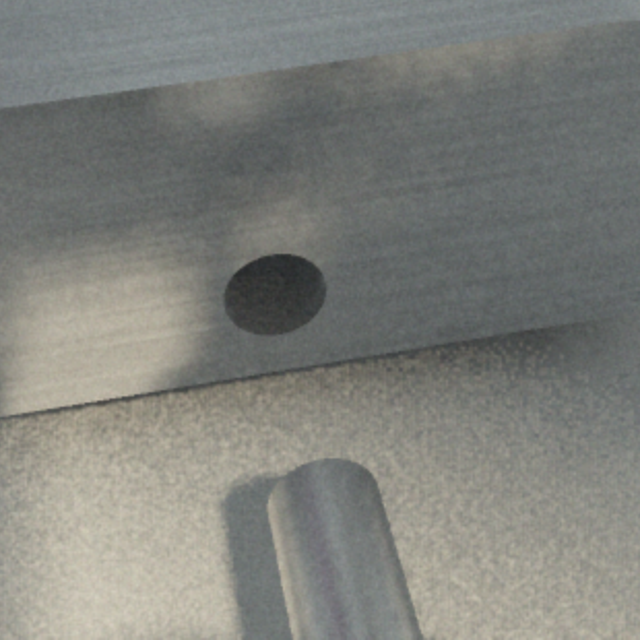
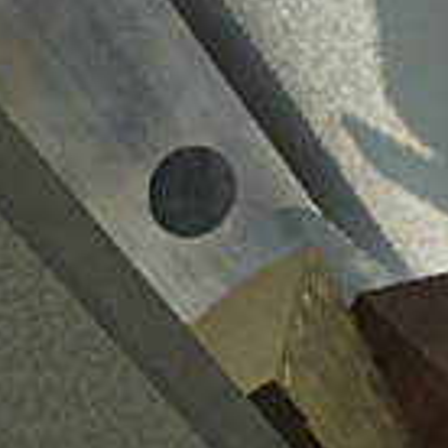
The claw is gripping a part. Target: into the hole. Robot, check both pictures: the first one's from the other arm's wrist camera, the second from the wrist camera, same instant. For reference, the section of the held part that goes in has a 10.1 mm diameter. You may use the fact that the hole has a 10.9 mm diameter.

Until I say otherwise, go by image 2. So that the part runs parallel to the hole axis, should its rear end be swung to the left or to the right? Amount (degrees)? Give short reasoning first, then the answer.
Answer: Tip at x=285, y=251
30 mm back along its center line: x=408, y=369
If it were straight, that would be at x=422, y=356
The difference has a component of 13.2 px to the left
At about 10.9 px/mm, that's 13.2 / 10.9 = 1.2 mm
Its rear end leans asin(1.2 / 30) = 2° that way, so its tip points to the right
Answer: right, 2°
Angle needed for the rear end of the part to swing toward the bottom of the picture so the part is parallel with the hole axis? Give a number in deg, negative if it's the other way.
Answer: -2
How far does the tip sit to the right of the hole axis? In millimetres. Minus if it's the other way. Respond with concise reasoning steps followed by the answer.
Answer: Tip at x=285, y=251, hole at x=192, y=192
Gap along the axis ≈ 25.5 mm
Pushed straight in, it lands at x=199, y=185
Its miss has a component of 7.6 px to the right
Scale that way ≈ 8.28 px/mm
Offset = 7.6 / 8.28 = 0.9 mm
Answer: 0.9
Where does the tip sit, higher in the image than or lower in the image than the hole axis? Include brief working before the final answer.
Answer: Tip at x=285, y=251, hole at x=192, y=192
Gap along the axis ≈ 25.5 mm
Pushed straight in, it lands at x=199, y=185
Its miss has a component of 5.9 px toward the top of the picture
Scale that way ≈ 8.52 px/mm
Offset = 5.9 / 8.52 = 0.7 mm
Answer: higher
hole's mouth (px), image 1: x=275, y=295
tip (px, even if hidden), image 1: x=321, y=492
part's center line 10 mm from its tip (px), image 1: x=343, y=580
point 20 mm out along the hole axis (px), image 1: x=309, y=437
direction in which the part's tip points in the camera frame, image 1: [-0.16, -0.44, 0.88]
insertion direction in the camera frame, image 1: [-0.16, -0.49, 0.86]
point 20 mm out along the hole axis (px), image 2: x=256, y=242
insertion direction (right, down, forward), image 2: [-0.34, -0.40, 0.85]
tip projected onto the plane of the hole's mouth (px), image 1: x=276, y=303
